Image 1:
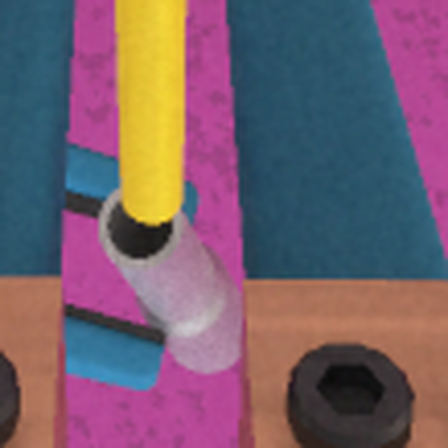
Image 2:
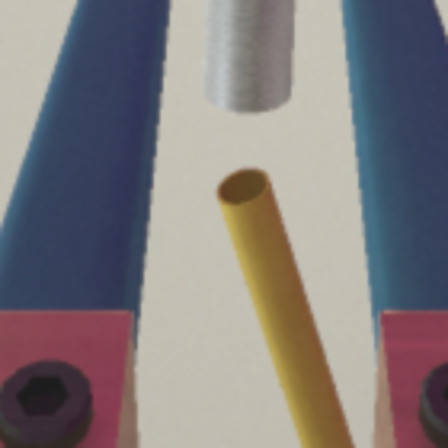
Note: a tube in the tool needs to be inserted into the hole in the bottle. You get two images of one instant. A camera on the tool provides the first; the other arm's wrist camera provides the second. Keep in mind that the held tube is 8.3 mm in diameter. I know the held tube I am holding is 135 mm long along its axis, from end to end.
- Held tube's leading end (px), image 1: (151, 194)
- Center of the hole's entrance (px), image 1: (140, 224)
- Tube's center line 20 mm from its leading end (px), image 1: (151, 108)
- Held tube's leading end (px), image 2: (242, 186)
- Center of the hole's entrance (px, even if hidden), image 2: (247, 90)
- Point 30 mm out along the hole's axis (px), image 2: (241, 274)
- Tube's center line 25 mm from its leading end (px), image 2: (284, 313)
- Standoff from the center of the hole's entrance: 18.9 mm
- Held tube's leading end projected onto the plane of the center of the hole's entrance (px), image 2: (246, 71)
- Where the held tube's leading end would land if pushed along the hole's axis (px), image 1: (175, 233)
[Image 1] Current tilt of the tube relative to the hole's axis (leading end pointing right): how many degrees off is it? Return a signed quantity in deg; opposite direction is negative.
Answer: -10.1
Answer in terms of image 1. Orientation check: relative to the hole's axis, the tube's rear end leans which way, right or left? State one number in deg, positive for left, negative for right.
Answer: -10.1
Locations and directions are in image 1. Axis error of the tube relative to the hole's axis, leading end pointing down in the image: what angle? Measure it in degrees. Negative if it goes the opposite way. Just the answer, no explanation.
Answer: 14.2
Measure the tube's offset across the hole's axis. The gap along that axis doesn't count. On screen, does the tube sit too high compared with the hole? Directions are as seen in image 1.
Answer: No
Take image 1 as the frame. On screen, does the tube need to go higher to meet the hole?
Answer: Yes
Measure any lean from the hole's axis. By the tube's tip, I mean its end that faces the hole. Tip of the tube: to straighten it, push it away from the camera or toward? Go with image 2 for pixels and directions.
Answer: Away
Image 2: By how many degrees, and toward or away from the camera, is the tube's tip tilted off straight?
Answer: 6.4 degrees, toward the camera.
